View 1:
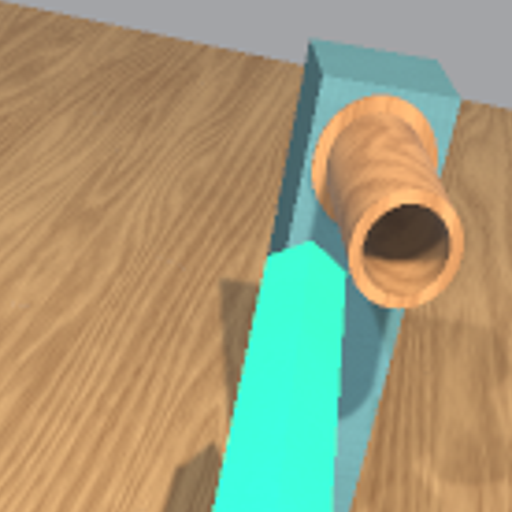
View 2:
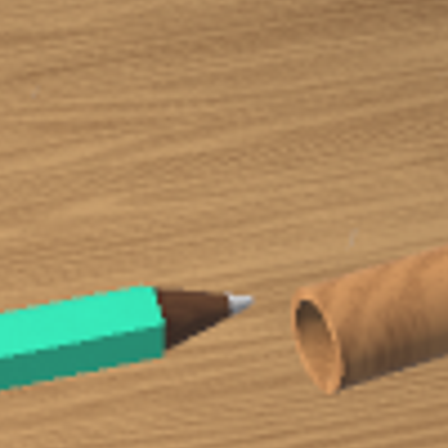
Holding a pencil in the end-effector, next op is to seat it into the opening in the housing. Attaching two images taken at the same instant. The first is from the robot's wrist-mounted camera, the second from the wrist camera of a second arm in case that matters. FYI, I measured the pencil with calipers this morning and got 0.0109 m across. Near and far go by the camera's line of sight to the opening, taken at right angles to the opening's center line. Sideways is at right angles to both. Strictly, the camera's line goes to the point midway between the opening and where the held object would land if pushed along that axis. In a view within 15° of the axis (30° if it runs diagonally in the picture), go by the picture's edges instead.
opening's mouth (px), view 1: (405, 251)
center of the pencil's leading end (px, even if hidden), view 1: (306, 251)
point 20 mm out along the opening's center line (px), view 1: (427, 308)
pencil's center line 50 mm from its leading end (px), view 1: (285, 404)
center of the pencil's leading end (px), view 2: (252, 300)
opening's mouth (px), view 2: (315, 340)
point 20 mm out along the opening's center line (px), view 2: (180, 382)
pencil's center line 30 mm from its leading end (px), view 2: (43, 342)
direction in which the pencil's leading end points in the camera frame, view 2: [0.95, -0.16, 0.27]
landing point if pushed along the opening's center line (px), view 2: (271, 295)
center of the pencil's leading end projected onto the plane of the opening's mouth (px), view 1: (305, 244)
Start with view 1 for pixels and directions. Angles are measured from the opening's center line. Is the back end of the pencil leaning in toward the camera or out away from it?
toward
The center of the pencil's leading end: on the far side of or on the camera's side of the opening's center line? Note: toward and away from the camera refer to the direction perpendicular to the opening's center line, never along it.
camera's side
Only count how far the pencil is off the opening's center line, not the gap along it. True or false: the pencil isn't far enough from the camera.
True
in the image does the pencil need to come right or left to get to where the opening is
right
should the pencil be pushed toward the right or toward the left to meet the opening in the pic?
toward the right
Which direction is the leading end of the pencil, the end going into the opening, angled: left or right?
right
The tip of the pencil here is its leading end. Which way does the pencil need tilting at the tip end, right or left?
Left
